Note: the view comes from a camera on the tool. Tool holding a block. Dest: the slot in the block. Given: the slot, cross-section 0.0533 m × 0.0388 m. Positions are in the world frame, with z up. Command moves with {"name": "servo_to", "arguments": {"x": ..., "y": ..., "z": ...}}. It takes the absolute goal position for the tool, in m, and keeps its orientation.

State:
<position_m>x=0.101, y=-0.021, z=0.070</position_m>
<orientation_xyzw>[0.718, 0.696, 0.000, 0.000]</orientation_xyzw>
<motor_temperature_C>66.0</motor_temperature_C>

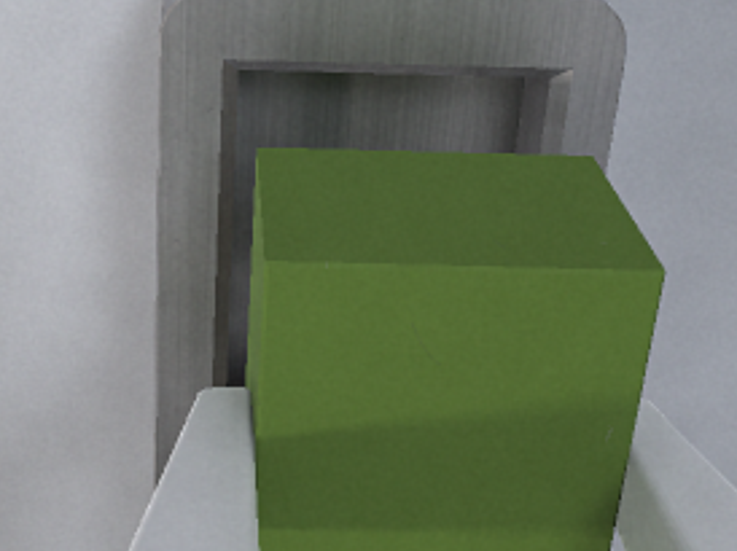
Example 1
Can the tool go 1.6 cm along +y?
{"name": "servo_to", "arguments": {"x": 0.101, "y": -0.005, "z": 0.070}}
